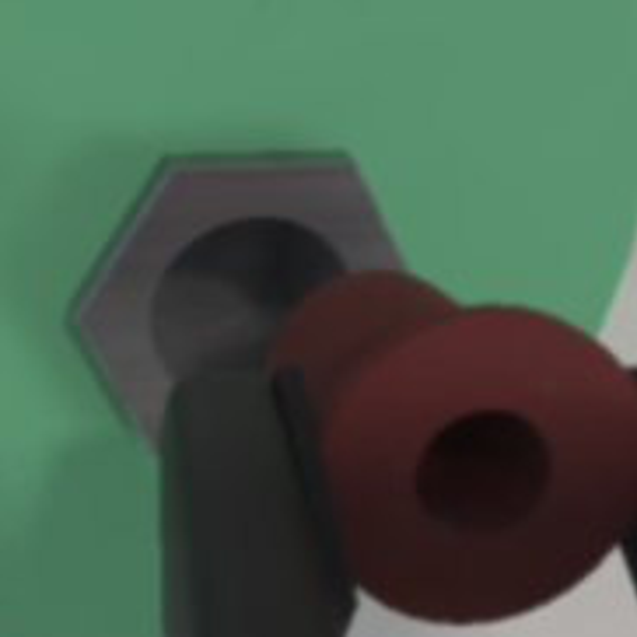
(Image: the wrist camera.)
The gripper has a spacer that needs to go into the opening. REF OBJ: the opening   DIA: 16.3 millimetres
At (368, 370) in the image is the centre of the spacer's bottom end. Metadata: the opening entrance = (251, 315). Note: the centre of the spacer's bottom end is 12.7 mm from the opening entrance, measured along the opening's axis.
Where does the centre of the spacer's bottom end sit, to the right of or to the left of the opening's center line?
Right
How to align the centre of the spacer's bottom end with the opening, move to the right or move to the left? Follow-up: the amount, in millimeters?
Left, 5.6 mm
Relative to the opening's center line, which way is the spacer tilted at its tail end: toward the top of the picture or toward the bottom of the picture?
Up
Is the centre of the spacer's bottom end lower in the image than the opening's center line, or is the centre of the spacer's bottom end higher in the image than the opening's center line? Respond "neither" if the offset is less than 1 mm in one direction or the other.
neither
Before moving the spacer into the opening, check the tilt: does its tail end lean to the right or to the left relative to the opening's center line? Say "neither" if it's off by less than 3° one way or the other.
neither
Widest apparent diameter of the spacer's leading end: 214 px
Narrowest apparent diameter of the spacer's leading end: 188 px
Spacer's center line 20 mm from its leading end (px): (471, 463)
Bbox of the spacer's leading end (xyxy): [265, 269, 471, 466]
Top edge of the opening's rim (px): (262, 216)
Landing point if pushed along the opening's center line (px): (322, 311)
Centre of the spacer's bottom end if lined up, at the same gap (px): (291, 374)
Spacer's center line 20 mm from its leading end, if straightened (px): (461, 489)
